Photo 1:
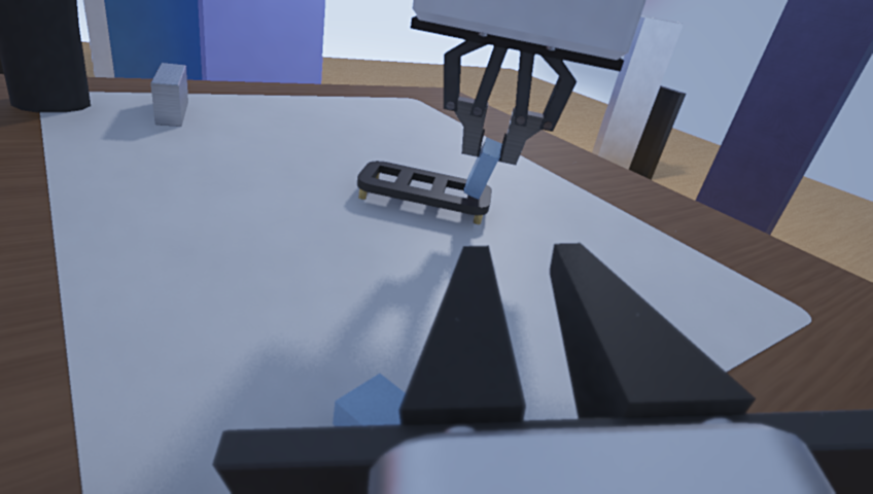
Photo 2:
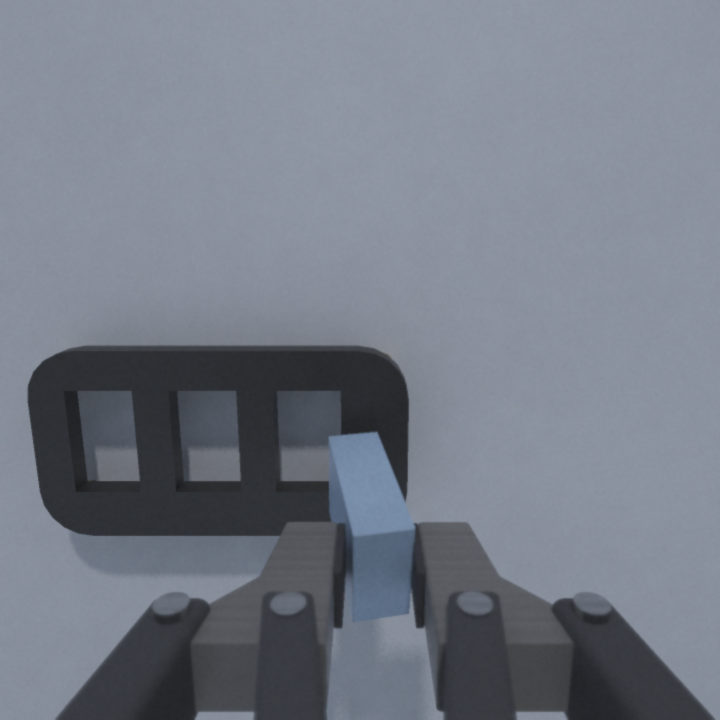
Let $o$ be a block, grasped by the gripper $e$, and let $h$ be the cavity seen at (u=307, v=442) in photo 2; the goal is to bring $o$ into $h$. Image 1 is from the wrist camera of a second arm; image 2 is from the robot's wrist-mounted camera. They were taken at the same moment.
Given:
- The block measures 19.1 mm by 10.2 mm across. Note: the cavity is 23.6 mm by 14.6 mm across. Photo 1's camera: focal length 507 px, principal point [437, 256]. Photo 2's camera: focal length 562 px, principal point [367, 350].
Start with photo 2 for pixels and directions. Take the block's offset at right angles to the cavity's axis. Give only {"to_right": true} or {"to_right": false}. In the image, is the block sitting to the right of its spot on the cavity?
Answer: {"to_right": true}
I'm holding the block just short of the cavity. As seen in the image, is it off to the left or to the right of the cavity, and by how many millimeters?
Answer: To the right, 11 mm
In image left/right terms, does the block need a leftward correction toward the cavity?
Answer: Yes
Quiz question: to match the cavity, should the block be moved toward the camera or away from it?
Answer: Toward it
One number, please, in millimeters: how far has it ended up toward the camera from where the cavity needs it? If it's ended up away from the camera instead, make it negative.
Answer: -3 mm
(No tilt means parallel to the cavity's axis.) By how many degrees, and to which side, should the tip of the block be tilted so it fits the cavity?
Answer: 12.9° to the right
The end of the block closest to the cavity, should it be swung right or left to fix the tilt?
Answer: It should be swung right.
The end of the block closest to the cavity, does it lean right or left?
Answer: It leans left.
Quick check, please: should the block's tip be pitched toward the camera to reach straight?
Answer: No
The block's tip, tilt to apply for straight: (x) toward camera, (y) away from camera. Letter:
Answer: y
